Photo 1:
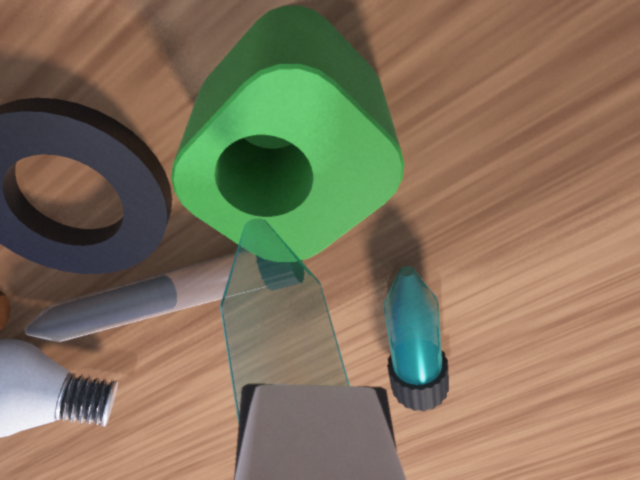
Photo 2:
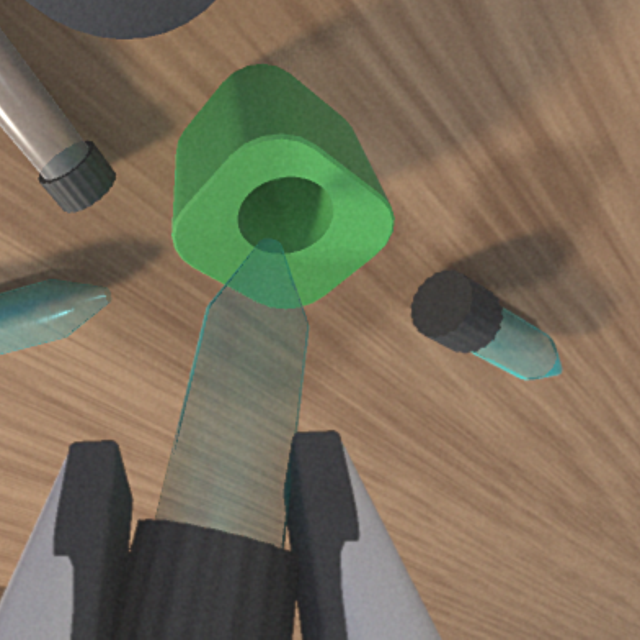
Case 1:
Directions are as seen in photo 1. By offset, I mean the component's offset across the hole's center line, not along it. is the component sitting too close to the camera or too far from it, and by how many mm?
too far from the camera, 4.3 mm
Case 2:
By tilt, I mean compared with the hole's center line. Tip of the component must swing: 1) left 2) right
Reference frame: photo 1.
2
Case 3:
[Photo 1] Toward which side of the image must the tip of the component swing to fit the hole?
Right
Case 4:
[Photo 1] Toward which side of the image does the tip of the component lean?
Left
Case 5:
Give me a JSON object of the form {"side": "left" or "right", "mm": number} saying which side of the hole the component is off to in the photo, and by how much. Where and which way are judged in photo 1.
{"side": "left", "mm": 0.7}
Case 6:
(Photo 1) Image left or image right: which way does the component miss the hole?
Image left
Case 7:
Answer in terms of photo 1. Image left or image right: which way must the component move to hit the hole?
Image right
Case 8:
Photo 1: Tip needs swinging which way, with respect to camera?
Away from the camera.
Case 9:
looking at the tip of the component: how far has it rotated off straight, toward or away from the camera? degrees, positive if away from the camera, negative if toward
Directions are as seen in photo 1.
-14°
